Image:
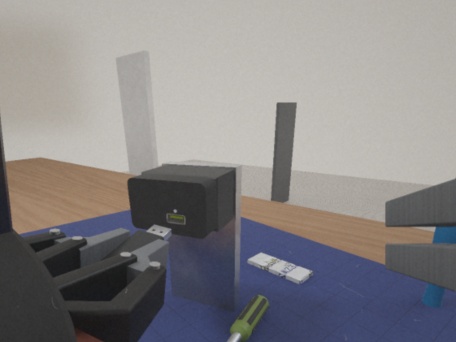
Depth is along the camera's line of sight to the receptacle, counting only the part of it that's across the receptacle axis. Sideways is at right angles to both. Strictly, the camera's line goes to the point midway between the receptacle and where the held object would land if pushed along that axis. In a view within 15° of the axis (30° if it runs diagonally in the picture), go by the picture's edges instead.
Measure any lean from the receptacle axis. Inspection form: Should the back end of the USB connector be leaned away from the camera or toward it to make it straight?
The back end should be leaned 6° toward the camera.

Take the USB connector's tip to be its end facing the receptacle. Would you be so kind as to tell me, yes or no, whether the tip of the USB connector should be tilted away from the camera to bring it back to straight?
Yes

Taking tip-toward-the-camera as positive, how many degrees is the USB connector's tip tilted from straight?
6 degrees

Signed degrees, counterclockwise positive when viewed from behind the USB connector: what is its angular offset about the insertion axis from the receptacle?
-6

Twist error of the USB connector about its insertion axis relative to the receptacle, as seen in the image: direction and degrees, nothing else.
clockwise 6°

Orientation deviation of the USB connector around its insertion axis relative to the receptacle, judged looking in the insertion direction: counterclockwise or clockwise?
clockwise

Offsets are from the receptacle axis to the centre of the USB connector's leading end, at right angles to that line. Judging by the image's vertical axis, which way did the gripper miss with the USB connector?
Down

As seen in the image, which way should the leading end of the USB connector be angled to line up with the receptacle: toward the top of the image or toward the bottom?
bottom

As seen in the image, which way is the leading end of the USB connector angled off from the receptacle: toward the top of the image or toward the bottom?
top

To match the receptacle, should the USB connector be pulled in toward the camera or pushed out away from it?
Pulled in

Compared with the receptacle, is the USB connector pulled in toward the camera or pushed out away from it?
Pushed out
